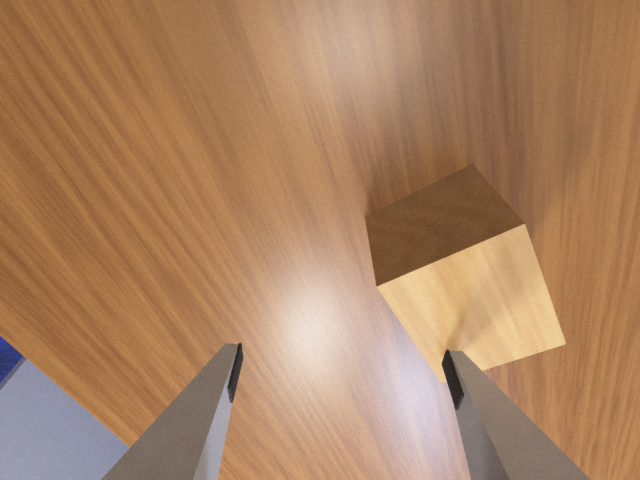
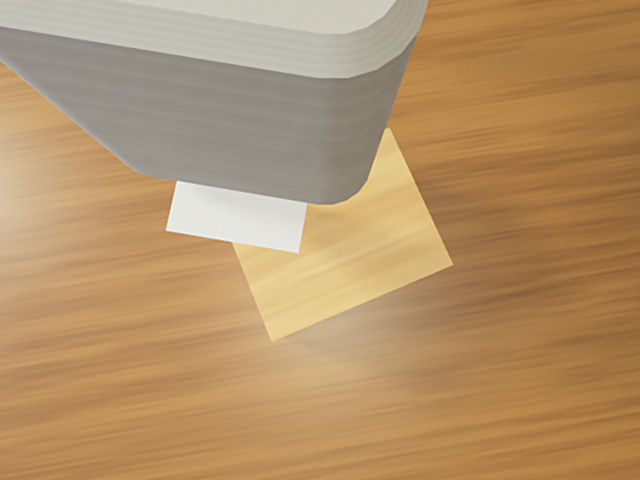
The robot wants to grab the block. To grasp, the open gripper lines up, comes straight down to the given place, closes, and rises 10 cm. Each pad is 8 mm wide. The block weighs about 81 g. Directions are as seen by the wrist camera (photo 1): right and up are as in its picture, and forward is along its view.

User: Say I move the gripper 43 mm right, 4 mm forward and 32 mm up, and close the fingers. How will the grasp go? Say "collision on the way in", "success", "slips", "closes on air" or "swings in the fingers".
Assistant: success

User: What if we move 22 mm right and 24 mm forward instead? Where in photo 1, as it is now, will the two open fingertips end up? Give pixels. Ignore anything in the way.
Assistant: (304, 333) and (474, 338)
